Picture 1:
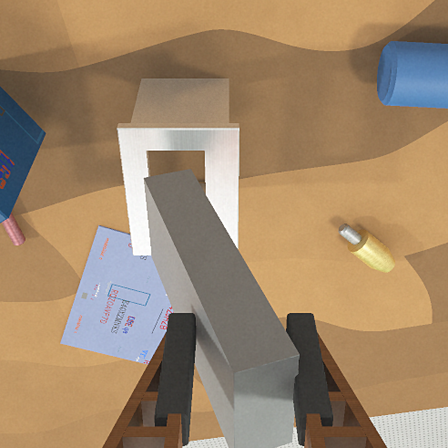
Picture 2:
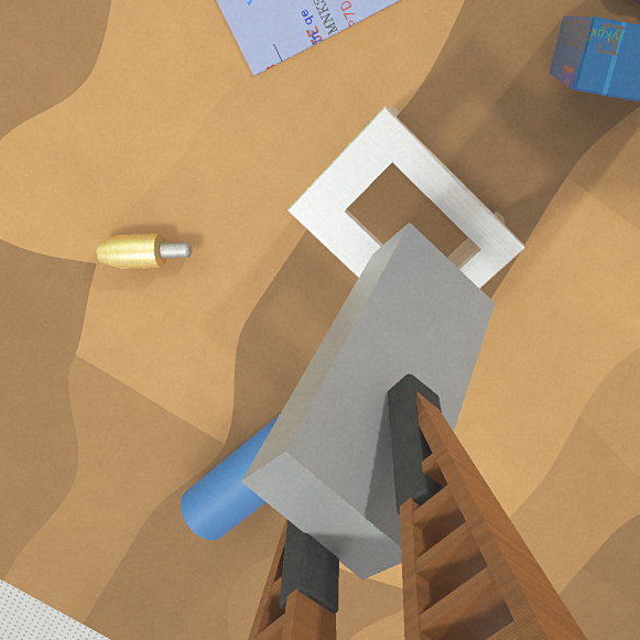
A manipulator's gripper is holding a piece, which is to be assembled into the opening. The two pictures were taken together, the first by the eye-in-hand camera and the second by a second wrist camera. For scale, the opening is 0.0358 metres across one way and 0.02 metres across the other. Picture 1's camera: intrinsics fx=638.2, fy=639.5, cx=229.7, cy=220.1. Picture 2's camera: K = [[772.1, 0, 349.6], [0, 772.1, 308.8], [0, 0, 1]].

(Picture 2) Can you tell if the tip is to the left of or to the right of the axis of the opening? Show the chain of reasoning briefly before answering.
Tip at x=433, y=278, opening at x=412, y=230
Gap along the axis ≈ 24.2 mm
Pushed straight in, it lands at x=436, y=251
Its miss has a component of 26.6 px to the right
Scale that way ≈ 3.48 px/mm
Offset = 26.6 / 3.48 = 7.6 mm
Answer: Right
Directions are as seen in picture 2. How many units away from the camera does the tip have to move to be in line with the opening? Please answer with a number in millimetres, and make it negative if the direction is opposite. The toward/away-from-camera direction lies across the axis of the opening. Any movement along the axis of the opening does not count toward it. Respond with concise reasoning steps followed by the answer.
Picture 2: tip at x=433, y=278, opening at x=412, y=230
Picture 1: tip at x=170, y=214, opening at x=178, y=193
Let g be the gap along the axis, d the offset away from picture 2's camera, and s the offset to the right in picture 2
s ≈ 7.7 mm
In picture 2 it looks 10.9 mm out along the axis: 0.26 g + 0.96 d - 0.06 s = 10.9
In picture 1 it looks 6.9 mm out along the axis: 0.59 g - 0.57 d - 0.58 s = 6.9
Solving: g = 24.3 mm, d = 5.2 mm
Answer: -5.2
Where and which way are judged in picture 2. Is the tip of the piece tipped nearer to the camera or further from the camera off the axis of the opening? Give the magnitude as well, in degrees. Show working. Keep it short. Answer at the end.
Tip at x=433, y=278
50 mm back along its center line: x=376, y=407
If it were straight, that would be at x=425, y=356
The difference has a component of 63.8 px further from the camera
At about 4.36 px/mm, that's 63.8 / 4.36 = 14.6 mm
Its rear end leans asin(14.6 / 50) = 17° that way, so its tip points nearer to the camera
Answer: Nearer, 17 degrees
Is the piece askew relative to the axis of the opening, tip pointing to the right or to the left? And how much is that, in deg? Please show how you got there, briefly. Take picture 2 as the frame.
Tip at x=433, y=278
50 mm back along its center line: x=376, y=407
If it were straight, that would be at x=425, y=356
The difference has a component of 41.1 px to the left
At about 4.87 px/mm, that's 41.1 / 4.87 = 8.4 mm
Its rear end leans asin(8.4 / 50) = 10° that way, so its tip points to the right
Answer: Right, 10 degrees
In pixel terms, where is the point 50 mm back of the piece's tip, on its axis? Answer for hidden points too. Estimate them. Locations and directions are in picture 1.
x=221, y=319
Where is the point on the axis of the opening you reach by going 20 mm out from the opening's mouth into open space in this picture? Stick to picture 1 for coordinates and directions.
x=174, y=228
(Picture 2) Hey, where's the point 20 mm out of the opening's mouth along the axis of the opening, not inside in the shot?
x=408, y=250
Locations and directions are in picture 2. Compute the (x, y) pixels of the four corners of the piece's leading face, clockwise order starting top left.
x=372, y=253, x=409, y=221, x=495, y=302, x=455, y=330
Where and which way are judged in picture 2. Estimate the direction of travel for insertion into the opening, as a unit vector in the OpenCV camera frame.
[0.13, -0.35, 0.93]
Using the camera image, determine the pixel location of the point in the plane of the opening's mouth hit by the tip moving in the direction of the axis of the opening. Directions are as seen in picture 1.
x=175, y=171
